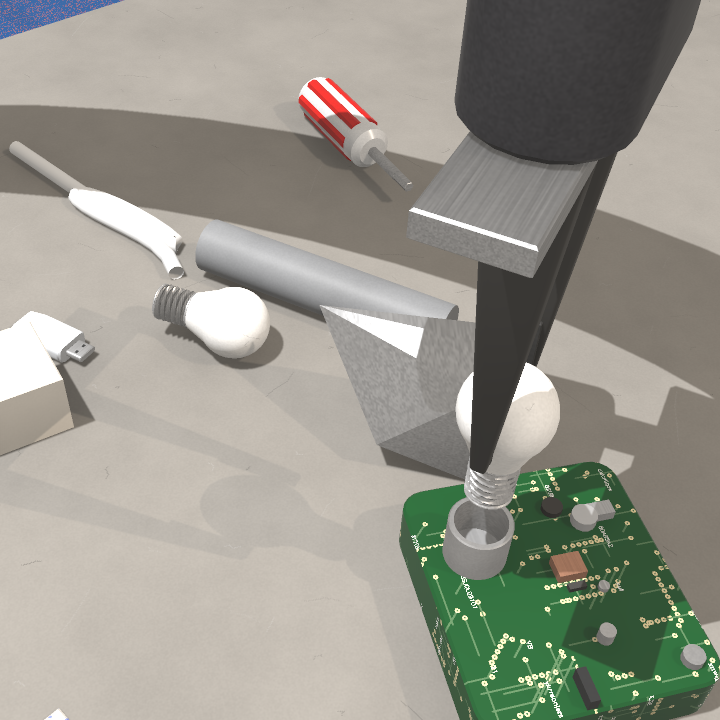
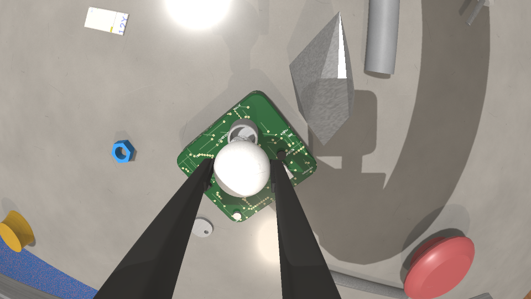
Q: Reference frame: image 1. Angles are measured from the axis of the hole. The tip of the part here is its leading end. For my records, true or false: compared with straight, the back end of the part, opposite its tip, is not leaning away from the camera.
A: False

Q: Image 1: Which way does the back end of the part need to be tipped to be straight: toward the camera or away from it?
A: The back end needs to be tipped toward the camera.

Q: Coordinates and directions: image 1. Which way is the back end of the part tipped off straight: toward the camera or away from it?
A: The back end is tipped away from the camera.
